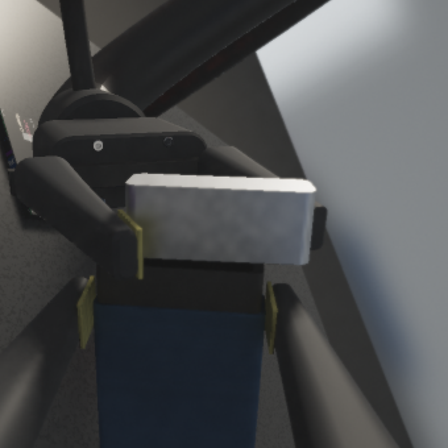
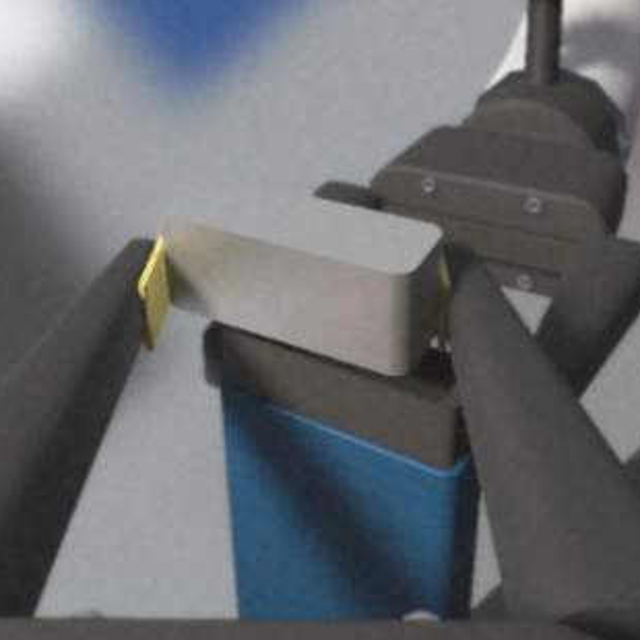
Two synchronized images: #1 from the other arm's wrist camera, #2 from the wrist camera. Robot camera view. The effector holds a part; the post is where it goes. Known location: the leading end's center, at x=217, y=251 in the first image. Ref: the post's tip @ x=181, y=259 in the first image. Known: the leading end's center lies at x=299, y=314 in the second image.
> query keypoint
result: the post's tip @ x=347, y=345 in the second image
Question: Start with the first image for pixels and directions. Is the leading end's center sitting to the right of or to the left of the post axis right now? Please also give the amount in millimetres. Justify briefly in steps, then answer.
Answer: Leading end at x=217, y=251, post at x=181, y=259
Gap along the axis ≈ 3.5 mm
Pushed straight on, it lands at x=217, y=261
Its miss has a component of 35.7 px to the right
Scale that way ≈ 2.98 px/mm
Offset = 35.7 / 2.98 = 12.0 mm
Answer: Right, 12.0 mm
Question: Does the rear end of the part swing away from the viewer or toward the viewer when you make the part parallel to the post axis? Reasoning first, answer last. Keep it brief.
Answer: If it were straight, the part would be seen about 70° from end-on
It's seen about 72° from end-on
Its rear end leans 72 - 70 = 2° away from the viewer, so its leading end points toward the viewer
Answer: Toward
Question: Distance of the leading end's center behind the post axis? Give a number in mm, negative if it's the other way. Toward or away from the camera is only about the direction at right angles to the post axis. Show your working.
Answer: The first image: leading end at x=217, y=251, post at x=181, y=259
The second image: leading end at x=299, y=314, post at x=347, y=345
Let g be the gap along the axis, d the offset away from the first image's camera, and s the offset to the right in the first image
s ≈ 12.0 mm
In the first image it looks 2.7 mm out along the axis: 0.93 g + 0.36 d - 0.01 s = 2.7
In the second image it looks 6.5 mm out along the axis: 0.81 g - 0.54 d + 0.24 s = 6.5
Solving: g = 3.6 mm, d = -1.4 mm
Answer: -1.4
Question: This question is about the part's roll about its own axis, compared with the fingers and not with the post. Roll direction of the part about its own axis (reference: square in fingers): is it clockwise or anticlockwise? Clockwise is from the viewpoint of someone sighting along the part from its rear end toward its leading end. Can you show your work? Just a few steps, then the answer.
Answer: Across its leading end, its midline runs from x=130, y=248 to x=305, y=255
Square in the fingers, that would run from x=132, y=261 to x=291, y=243
So it's rolled about 27° clockwise
Answer: Clockwise
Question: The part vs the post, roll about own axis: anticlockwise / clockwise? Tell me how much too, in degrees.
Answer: Anticlockwise, 2°
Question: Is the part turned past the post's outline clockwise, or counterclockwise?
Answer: counterclockwise
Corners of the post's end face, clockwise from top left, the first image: x=107, y=246, x=263, y=255, x=264, y=274, x=93, y=263
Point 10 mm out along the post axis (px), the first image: x=181, y=231
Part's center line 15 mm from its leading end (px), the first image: x=219, y=207
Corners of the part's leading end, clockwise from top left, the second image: x=162, y=304, x=214, y=260, x=444, y=324, x=406, y=382
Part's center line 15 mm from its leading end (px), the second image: x=296, y=254
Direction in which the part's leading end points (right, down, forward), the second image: [0.02, 0.90, 0.43]
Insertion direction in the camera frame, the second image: [0.00, 0.92, 0.40]
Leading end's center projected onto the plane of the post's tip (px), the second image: x=299, y=328
